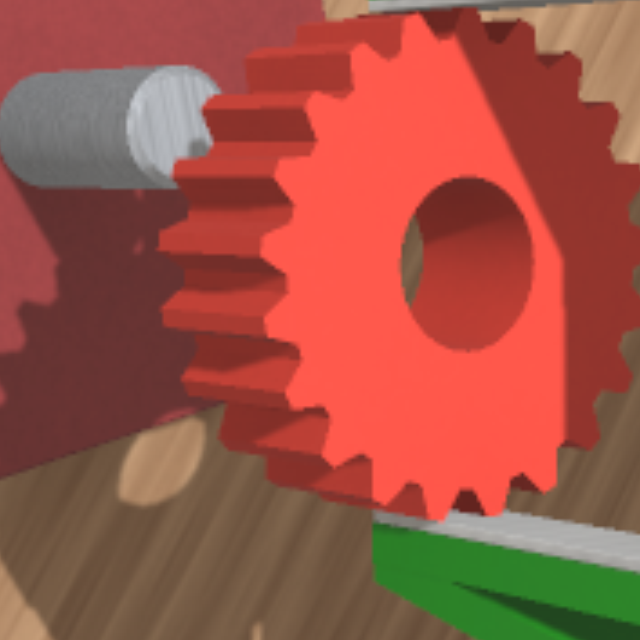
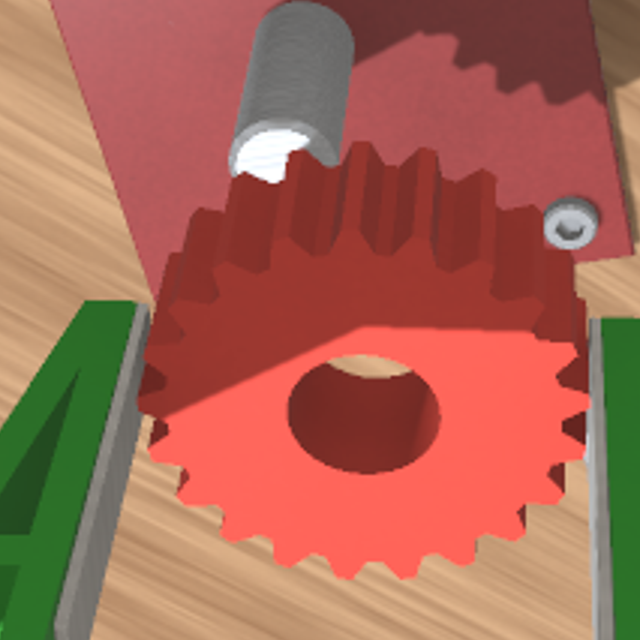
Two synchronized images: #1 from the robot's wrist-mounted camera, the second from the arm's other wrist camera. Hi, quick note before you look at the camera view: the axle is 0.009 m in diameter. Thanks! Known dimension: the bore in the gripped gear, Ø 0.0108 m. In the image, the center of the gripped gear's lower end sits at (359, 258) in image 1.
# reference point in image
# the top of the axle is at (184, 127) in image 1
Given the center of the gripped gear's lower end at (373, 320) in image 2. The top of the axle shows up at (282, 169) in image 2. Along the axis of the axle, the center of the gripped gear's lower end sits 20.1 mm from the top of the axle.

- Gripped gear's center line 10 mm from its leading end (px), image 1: (458, 263)
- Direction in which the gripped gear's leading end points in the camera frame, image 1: [-0.54, 0.00, 0.84]
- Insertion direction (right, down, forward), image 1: [-0.53, 0.00, 0.85]
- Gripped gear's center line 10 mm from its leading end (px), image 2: (364, 407)
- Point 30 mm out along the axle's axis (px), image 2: (240, 408)
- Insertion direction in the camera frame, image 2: [0.02, -0.57, 0.82]
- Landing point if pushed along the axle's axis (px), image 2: (389, 168)
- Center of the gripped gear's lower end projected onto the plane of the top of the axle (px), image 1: (190, 248)
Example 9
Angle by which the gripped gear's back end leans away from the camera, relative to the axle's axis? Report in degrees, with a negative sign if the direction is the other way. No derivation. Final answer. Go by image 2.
-1
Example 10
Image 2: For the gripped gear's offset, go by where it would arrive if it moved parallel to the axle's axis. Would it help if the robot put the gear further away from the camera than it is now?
Yes
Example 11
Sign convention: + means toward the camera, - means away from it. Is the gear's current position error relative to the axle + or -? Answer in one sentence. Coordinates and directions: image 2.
The error is +.
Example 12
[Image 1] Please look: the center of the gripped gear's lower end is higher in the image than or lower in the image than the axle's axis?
Lower
